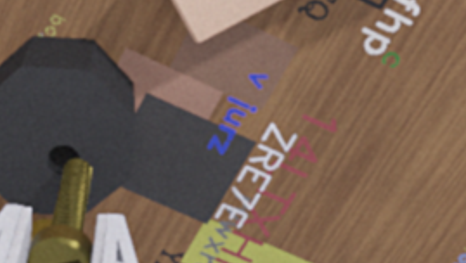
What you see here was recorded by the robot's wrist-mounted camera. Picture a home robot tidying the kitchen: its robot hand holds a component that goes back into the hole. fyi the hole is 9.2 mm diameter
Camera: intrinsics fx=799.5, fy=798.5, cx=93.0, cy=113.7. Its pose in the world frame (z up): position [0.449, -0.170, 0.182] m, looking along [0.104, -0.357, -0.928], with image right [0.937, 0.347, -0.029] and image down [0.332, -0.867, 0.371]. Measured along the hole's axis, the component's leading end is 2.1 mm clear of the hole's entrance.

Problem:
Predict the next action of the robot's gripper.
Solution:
Tilt the component's tail end 2° right and 3° towards the camera, pivoting on its tip. Move the component 4.3 mm left and 1.5 mm towards the camera. Then guide it straight in.
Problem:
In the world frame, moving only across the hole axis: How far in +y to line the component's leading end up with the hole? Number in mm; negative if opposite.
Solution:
0.5
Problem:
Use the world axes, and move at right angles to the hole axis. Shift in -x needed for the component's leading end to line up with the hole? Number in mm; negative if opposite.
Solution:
4.6
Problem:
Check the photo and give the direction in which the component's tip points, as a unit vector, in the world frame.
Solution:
[0.03, 0.06, -1.00]
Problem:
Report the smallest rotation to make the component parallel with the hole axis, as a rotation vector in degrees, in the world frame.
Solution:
[-4, 1, 0]
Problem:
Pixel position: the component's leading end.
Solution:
(78, 170)
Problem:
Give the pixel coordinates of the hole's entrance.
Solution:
(63, 160)
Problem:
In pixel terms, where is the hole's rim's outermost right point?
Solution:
(80, 162)
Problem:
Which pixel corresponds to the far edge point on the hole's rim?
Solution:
(61, 174)
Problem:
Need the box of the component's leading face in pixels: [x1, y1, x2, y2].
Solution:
[64, 158, 91, 182]
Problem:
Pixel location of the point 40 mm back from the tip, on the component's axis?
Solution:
(61, 253)
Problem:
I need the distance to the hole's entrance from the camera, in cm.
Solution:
22.2 cm
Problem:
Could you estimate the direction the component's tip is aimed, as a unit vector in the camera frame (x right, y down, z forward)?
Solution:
[0.08, -0.42, 0.91]
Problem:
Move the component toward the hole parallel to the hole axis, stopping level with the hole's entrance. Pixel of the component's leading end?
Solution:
(78, 167)
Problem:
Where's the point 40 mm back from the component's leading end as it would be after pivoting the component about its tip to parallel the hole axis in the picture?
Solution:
(69, 246)
